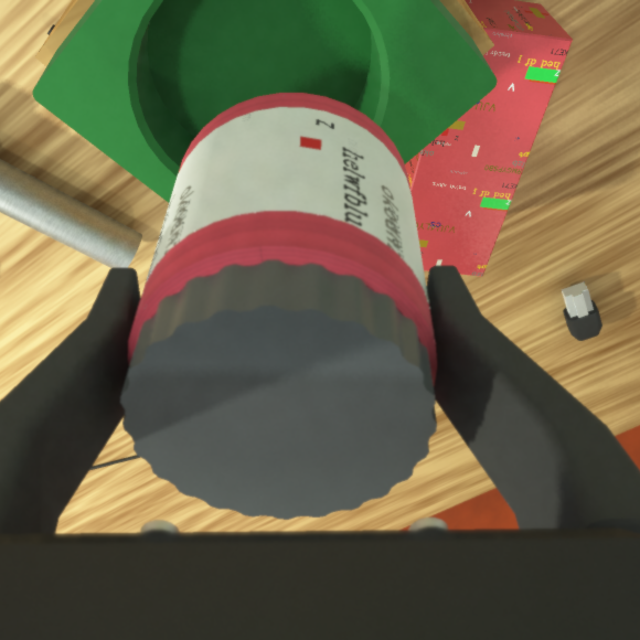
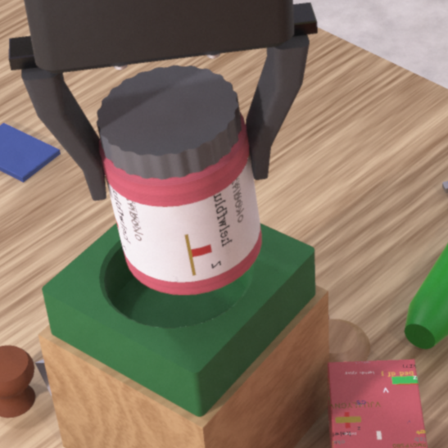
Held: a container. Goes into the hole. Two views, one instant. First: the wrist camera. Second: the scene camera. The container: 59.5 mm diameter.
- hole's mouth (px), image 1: (259, 92)
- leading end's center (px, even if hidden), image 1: (292, 200)
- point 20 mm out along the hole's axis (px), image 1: (258, 123)
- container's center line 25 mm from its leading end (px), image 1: (288, 257)
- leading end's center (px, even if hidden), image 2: (194, 247)
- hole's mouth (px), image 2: (176, 270)
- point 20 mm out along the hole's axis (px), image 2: (172, 238)
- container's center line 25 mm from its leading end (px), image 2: (185, 205)
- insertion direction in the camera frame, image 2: [0.06, 0.78, 0.62]
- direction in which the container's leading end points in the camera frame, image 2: [0.12, 0.76, 0.64]
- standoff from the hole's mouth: 29.0 mm
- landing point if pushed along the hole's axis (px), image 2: (198, 294)
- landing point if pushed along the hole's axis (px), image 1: (289, 148)
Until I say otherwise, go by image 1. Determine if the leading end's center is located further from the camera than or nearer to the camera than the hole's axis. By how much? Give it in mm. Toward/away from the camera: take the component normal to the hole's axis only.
further, 17.0 mm
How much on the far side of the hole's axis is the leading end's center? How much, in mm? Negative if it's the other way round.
17.0
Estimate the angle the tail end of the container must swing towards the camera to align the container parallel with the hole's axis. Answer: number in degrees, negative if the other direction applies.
1
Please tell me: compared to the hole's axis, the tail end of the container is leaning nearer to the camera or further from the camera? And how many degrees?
further, 1 deg
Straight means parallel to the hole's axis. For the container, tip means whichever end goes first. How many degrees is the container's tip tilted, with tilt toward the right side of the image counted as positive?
4°
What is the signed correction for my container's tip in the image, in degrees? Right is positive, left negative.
-4°
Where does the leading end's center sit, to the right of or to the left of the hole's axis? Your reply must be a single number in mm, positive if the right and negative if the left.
8.2
